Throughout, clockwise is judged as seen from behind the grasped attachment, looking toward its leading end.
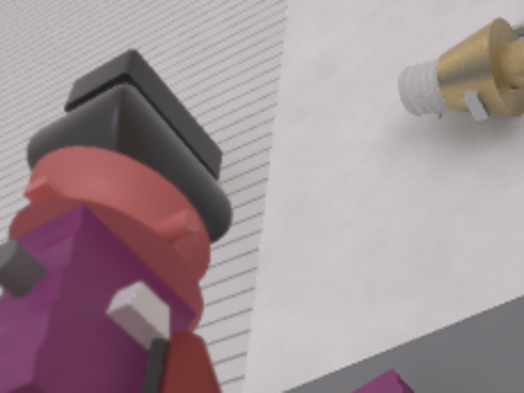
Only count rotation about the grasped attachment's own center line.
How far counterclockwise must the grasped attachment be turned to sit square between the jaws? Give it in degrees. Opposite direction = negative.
-31
